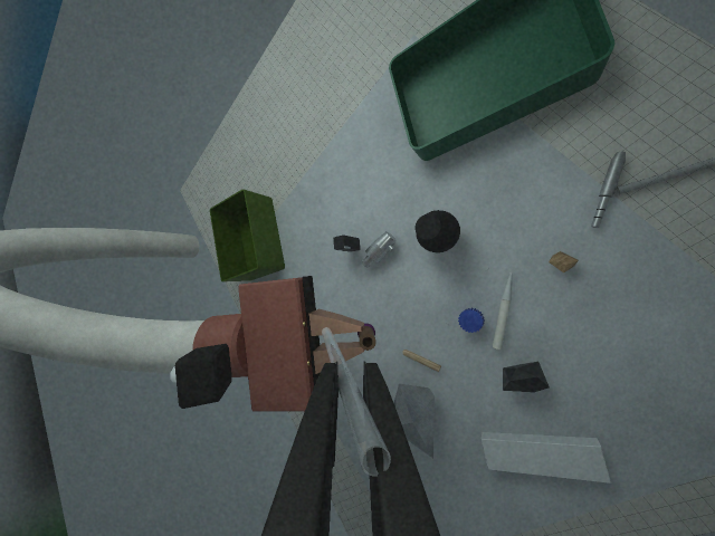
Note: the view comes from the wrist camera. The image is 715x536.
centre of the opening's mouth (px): (367, 342)
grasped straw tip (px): (326, 332)
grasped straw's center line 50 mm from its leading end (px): (332, 348)
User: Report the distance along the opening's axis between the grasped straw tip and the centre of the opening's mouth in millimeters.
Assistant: Unclear when looking along the axis: probably 0 to 8 mm. A look from the side would settle it.
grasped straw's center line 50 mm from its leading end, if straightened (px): (317, 349)
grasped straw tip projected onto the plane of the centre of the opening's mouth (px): (327, 330)
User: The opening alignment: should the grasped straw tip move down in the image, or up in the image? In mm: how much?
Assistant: down, 8.8 mm
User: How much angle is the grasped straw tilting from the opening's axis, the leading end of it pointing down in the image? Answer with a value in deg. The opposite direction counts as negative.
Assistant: 1
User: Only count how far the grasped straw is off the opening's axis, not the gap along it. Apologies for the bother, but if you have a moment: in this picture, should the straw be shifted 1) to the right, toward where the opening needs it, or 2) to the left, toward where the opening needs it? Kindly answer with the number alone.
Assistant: 1
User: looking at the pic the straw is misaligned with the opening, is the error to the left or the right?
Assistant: to the left
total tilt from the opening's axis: 11°
